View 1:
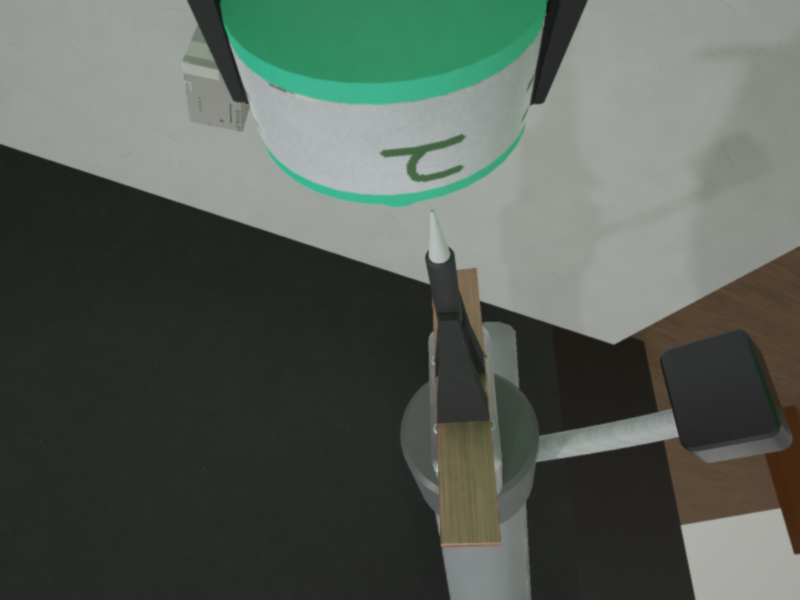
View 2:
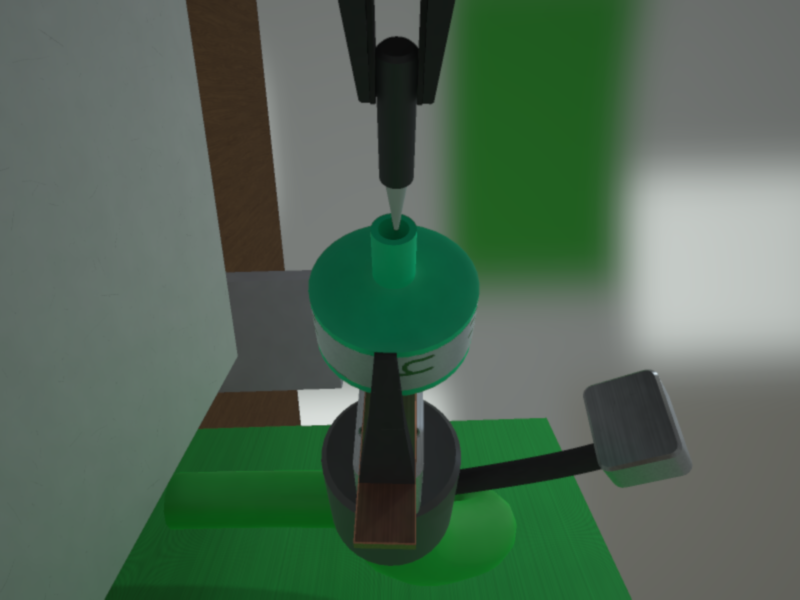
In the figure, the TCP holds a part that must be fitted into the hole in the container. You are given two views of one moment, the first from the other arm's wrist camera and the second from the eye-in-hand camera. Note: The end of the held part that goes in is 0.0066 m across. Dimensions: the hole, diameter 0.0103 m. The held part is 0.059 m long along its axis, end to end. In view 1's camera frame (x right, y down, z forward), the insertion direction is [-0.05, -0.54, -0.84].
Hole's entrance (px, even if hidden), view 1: [398, 186]
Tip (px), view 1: [432, 210]
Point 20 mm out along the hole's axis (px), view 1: [401, 234]
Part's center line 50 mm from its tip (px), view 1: [447, 305]
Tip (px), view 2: [396, 228]
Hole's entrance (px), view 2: [393, 228]
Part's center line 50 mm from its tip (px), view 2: [396, 83]
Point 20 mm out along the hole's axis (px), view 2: [393, 179]
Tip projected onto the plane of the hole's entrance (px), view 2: [396, 248]
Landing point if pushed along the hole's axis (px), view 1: [432, 188]
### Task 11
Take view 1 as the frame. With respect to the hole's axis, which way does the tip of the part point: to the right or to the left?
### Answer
Left
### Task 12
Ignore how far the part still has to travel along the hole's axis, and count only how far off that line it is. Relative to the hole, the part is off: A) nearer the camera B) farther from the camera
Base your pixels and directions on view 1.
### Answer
A
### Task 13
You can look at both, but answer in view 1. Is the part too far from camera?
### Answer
No
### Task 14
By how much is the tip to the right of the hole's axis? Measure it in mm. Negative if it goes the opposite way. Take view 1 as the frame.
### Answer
+9.1
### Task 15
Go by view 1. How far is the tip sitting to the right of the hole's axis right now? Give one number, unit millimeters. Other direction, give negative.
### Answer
+9.1
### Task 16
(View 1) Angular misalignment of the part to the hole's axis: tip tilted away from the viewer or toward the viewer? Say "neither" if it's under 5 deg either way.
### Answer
neither
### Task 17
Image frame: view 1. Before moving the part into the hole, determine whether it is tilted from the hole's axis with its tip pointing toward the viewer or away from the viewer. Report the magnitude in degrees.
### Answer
0 deg
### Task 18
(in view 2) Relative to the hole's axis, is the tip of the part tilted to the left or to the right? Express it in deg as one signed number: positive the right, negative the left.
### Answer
0
